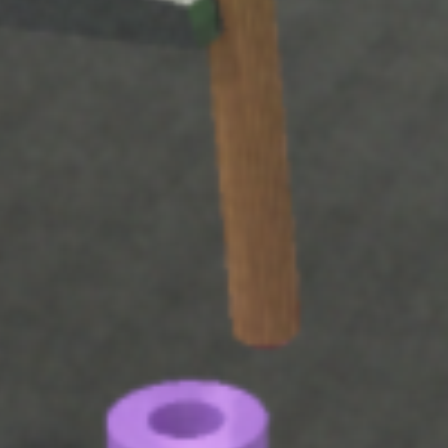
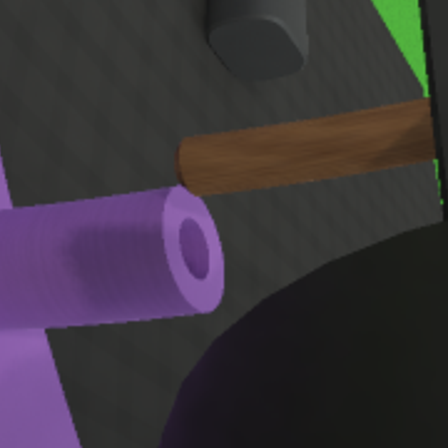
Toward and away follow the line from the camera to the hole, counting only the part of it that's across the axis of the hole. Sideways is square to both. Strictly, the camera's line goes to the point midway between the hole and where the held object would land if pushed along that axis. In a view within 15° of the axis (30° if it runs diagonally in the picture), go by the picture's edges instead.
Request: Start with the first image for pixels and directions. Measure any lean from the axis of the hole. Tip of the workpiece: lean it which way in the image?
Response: Left

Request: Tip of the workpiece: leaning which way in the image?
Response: Right

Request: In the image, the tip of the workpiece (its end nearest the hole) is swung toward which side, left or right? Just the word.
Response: right

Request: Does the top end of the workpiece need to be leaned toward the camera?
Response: No

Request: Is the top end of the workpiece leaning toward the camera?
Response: Yes

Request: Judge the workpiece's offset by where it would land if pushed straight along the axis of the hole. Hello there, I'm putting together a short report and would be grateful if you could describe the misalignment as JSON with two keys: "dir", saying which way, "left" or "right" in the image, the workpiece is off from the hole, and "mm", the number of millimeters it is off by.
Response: {"dir": "right", "mm": 10.4}

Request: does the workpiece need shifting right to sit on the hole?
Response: no

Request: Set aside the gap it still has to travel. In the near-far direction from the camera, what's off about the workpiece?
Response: It's too far from the camera.
